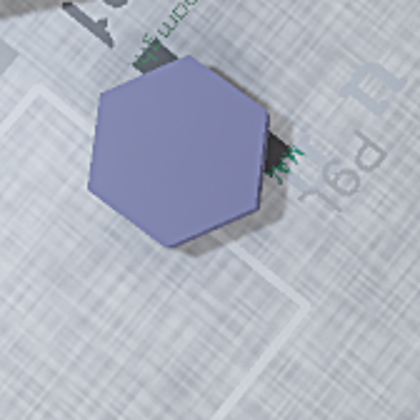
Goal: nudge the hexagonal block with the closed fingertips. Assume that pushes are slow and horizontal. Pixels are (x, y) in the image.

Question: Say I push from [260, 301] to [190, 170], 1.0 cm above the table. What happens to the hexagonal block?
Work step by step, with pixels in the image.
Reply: In the image, it goes mostly up.
The center of mass is at [180, 152].
The push's line passes through the center of mass.
Pushing up, through the center of mass, slides it with almost no turn.
Answer: It slides along with almost no turn.
